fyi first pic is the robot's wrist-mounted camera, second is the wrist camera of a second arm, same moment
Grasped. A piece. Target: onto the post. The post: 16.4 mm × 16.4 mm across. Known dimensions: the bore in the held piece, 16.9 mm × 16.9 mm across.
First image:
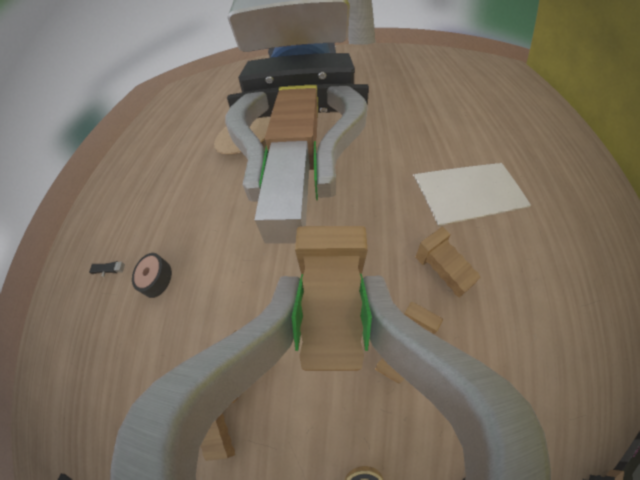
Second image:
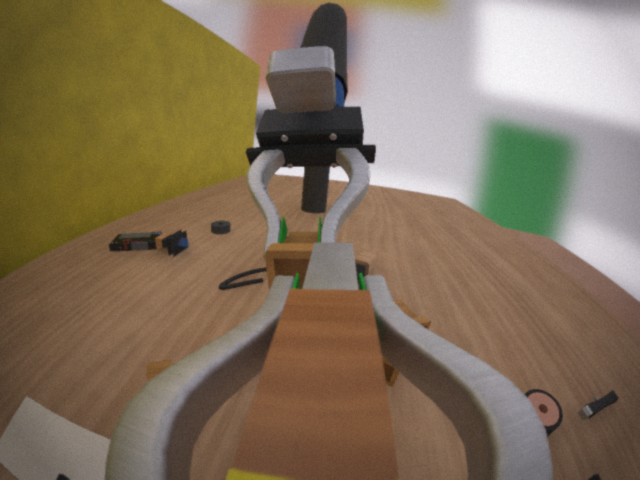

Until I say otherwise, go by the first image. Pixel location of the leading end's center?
[331, 243]
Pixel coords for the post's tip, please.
[281, 232]
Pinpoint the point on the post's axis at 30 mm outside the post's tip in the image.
[273, 311]
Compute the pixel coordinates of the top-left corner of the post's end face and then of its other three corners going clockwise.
[254, 219], [300, 218], [305, 243], [264, 243]
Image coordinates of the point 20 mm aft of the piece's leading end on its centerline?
[331, 291]
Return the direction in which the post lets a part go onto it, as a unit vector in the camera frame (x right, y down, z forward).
[0.01, -0.87, 0.50]
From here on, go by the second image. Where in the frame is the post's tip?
[333, 260]
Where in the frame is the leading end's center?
[292, 275]
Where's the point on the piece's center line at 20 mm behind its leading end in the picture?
[299, 258]
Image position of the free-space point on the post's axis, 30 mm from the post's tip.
[334, 237]
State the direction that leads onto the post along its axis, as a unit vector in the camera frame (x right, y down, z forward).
[-0.06, 0.35, -0.93]
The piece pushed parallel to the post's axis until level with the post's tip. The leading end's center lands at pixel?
[292, 275]
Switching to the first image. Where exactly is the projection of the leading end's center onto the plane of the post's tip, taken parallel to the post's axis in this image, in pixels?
[331, 243]
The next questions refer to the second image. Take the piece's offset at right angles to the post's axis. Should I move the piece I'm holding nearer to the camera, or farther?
I should move it nearer.
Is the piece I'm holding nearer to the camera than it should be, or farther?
It's farther than it should be.
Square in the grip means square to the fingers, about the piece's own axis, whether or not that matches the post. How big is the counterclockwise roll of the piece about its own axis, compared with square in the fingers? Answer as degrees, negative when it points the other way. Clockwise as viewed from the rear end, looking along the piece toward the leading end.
0
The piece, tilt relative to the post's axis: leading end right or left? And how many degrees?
0°
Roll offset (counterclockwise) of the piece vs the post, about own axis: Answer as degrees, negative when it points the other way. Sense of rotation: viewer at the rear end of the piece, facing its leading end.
0
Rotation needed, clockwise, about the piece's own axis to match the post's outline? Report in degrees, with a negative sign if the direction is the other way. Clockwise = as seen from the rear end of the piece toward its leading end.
0
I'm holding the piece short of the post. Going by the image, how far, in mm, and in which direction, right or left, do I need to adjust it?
16.3 mm, right
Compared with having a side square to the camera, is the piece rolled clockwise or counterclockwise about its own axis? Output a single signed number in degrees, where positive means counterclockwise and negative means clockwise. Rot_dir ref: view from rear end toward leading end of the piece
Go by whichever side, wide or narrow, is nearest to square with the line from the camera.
-21
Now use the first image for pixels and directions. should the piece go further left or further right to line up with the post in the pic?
further left
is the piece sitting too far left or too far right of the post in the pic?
too far right
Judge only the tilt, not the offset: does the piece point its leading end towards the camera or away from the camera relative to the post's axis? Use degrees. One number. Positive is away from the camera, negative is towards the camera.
0
